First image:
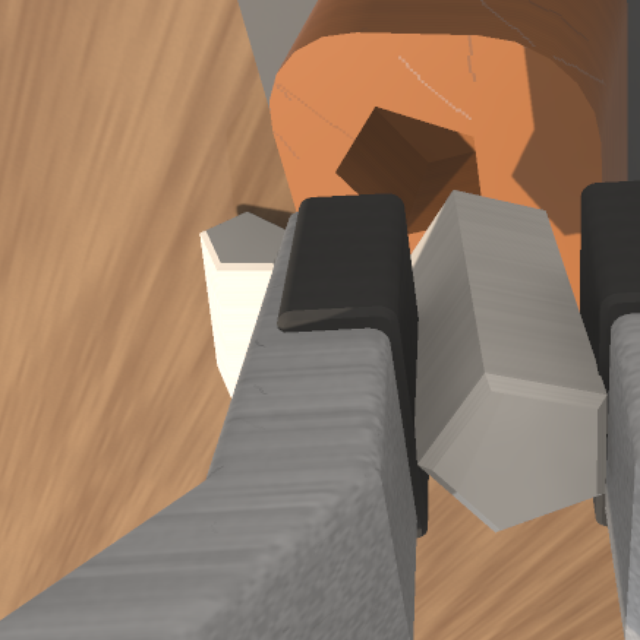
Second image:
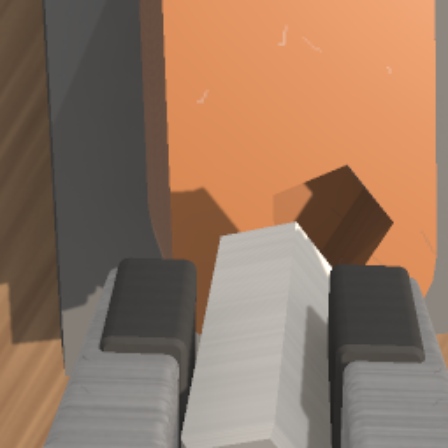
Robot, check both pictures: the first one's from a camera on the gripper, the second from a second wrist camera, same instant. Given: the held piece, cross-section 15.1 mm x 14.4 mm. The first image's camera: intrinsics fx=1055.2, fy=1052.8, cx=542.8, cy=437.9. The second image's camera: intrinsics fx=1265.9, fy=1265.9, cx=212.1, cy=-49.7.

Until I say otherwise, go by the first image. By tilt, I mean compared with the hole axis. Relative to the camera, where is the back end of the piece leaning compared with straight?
Toward the camera
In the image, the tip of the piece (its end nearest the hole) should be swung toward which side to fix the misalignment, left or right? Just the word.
right
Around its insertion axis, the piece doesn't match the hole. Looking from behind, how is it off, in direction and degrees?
Clockwise by 2°
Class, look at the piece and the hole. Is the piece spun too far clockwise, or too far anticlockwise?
clockwise
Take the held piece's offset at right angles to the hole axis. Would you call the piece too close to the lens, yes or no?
Yes
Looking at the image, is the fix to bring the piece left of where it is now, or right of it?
The fix is to bring it left.
